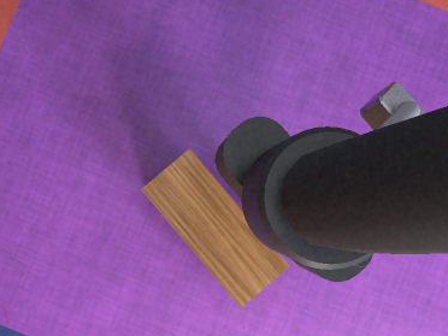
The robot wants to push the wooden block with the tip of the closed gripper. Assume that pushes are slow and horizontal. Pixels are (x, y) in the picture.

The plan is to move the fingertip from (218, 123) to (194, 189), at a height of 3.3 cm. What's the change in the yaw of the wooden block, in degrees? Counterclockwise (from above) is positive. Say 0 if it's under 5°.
16

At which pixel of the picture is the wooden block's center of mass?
(211, 225)

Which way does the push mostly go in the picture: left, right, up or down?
down
